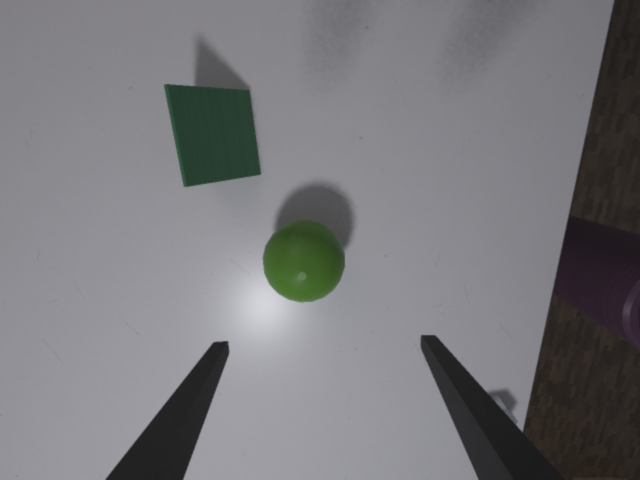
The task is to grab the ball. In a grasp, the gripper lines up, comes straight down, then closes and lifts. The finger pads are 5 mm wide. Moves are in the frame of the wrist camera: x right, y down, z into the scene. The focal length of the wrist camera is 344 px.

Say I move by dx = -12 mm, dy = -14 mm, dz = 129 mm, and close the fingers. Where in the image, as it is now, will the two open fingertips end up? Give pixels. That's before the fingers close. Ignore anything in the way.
(259, 272) and (352, 270)

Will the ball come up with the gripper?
Yes.
